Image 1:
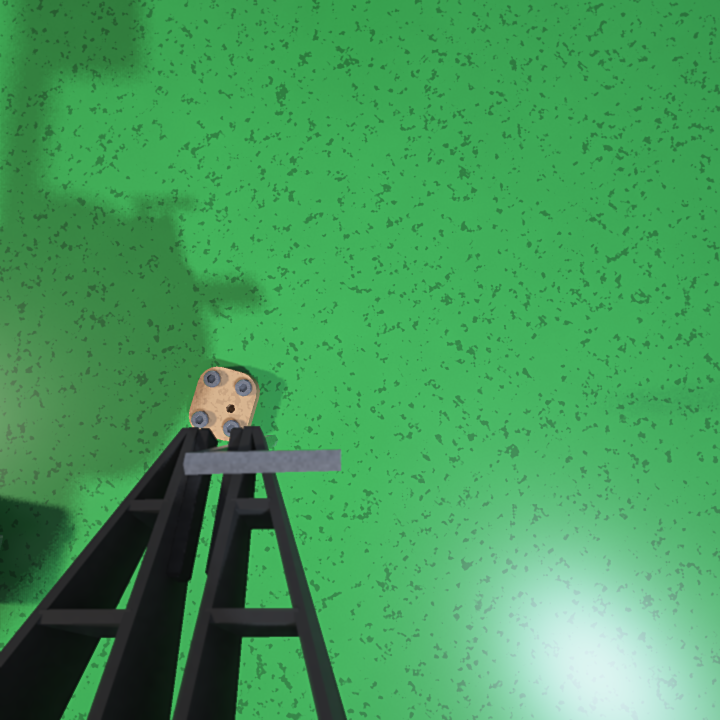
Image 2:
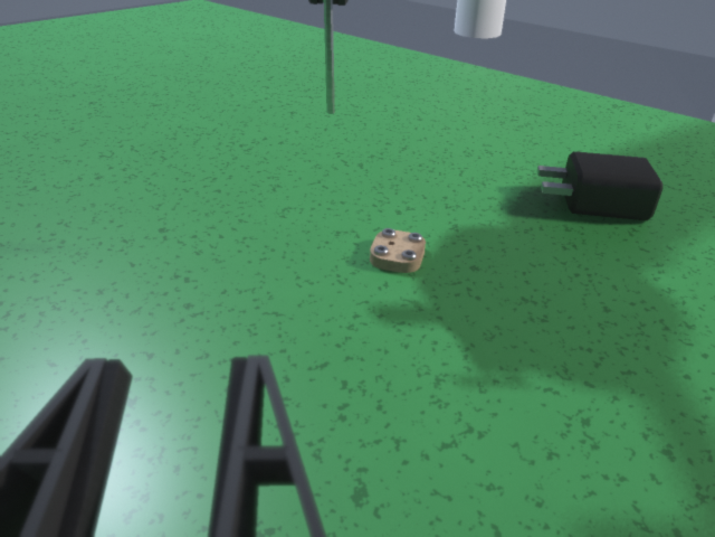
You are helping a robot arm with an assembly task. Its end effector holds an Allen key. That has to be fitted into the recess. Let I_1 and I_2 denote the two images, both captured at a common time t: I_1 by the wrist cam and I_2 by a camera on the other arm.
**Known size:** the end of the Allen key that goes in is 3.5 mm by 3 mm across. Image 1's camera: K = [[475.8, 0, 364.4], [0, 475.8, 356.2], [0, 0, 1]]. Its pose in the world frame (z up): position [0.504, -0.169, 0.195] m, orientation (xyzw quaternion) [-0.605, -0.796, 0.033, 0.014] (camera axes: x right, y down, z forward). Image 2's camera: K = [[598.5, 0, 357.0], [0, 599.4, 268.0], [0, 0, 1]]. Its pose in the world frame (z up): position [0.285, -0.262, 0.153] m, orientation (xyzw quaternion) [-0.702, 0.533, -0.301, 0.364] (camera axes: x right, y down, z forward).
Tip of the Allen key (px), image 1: [272, 440]
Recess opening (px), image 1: [230, 408]
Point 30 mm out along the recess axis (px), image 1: [203, 412]
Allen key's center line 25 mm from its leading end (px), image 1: [251, 446]
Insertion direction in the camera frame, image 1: [0.02, 0.07, 1.00]
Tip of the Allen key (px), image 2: [330, 112]
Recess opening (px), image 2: [391, 243]
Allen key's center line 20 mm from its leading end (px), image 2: [329, 65]
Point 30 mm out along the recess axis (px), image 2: [395, 186]
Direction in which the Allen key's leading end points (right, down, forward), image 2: [0.00, 0.80, 0.60]
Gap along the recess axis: 60.7 mm
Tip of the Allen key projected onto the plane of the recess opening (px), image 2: [329, 235]
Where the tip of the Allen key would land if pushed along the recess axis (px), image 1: [304, 424]
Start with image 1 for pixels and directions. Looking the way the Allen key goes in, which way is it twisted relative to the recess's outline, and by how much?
Counterclockwise, 17°
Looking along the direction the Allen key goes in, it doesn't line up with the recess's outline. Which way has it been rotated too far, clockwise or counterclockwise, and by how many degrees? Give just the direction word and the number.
counterclockwise 17
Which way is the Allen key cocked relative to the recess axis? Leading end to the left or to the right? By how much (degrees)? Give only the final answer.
2° left
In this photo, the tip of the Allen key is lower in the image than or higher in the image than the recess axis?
Lower
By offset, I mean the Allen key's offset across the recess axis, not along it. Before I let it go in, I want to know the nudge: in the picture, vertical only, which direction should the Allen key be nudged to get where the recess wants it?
Up
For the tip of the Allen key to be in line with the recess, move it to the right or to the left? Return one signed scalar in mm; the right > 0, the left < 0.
-29.6
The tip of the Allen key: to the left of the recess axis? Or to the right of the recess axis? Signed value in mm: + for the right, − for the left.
29.6
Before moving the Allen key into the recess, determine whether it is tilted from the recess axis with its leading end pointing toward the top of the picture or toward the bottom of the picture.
Down
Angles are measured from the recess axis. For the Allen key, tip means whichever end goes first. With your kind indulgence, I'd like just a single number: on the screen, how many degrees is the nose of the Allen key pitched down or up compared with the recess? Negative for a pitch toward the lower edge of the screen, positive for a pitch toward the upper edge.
-3°
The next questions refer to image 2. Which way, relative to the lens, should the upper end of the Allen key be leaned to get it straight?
Away from the lens
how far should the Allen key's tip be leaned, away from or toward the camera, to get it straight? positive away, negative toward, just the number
-3°
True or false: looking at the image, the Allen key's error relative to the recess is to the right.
False
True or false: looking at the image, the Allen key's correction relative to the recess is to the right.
True
